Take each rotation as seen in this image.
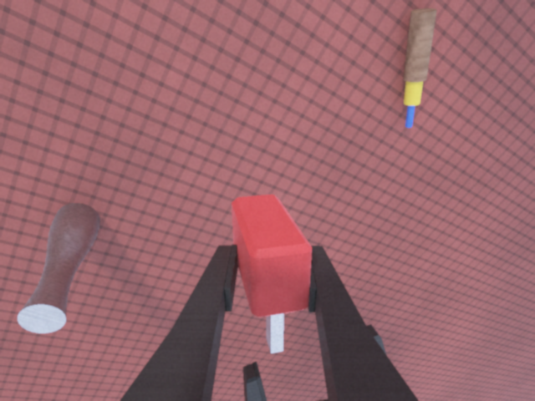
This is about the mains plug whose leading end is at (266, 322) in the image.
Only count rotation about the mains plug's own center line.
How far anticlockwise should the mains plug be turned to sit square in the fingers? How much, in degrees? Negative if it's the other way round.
-14
